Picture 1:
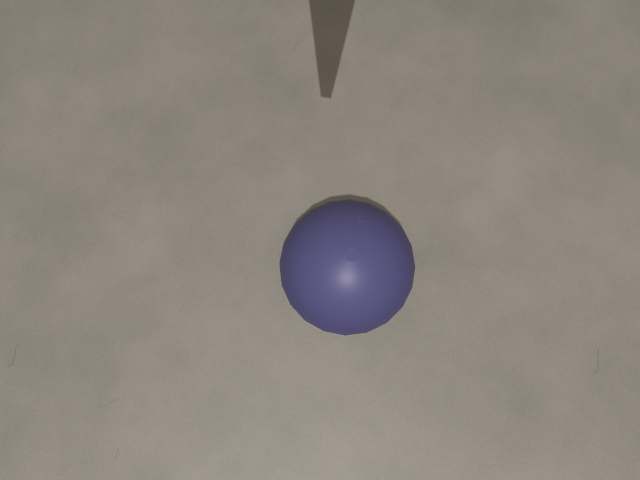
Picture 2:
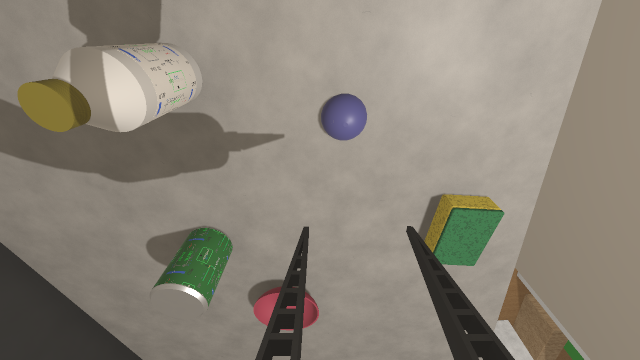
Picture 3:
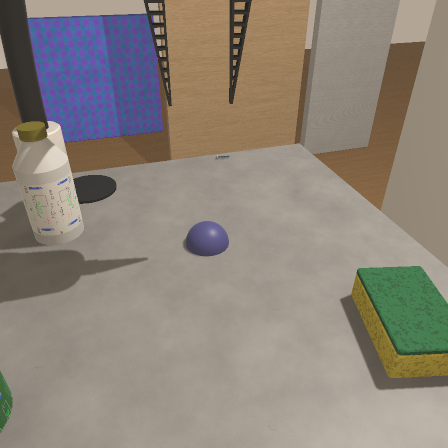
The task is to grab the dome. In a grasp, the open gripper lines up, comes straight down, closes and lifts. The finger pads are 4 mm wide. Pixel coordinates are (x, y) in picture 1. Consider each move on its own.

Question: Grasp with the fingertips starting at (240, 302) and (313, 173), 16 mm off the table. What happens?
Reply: The fingers miss it, and close on air.

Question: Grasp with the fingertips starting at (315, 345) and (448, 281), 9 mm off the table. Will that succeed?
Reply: No
